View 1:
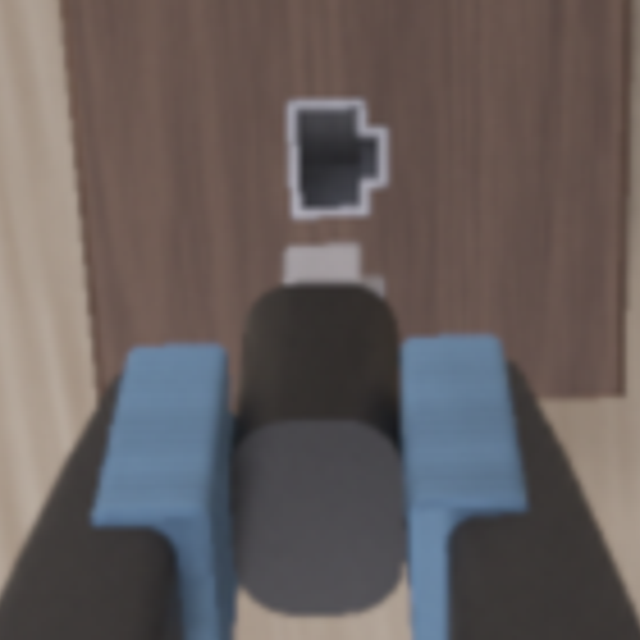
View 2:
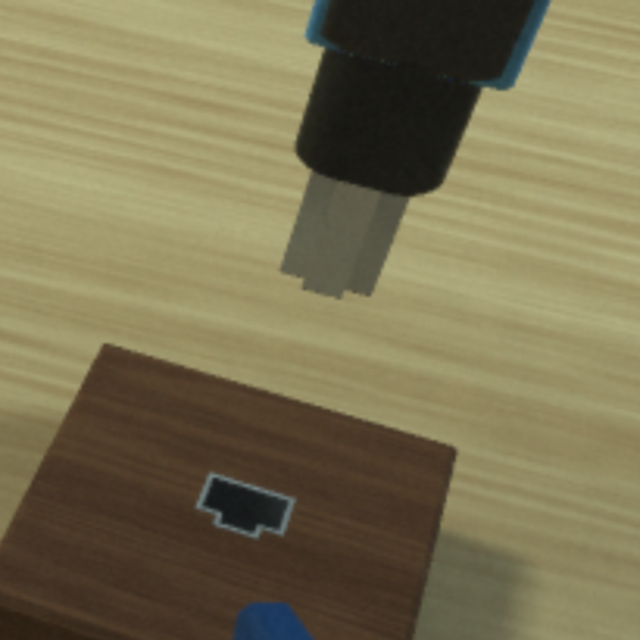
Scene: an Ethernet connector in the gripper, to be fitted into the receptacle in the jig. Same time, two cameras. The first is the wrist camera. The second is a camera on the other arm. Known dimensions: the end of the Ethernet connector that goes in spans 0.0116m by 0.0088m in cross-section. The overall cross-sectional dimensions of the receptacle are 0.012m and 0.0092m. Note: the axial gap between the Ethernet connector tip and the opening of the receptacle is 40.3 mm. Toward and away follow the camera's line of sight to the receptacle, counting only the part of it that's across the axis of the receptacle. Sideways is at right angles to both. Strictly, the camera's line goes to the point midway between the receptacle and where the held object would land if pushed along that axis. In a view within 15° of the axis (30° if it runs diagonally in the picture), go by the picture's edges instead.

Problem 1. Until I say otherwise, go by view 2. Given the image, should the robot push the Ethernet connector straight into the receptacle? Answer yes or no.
Yes. It's lined up and straight, so slide it straight in.
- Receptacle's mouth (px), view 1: (328, 158)
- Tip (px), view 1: (325, 302)
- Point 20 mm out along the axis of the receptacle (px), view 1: (326, 223)
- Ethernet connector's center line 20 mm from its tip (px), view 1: (322, 394)
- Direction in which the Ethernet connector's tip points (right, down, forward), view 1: [0.00, -0.42, 0.91]
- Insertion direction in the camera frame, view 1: [0.00, -0.42, 0.91]
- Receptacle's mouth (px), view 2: (245, 503)
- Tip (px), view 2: (329, 271)
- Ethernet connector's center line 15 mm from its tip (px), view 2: (370, 158)
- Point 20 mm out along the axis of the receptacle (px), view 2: (283, 399)
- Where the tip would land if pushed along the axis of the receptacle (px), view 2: (245, 503)
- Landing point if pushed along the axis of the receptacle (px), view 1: (328, 159)
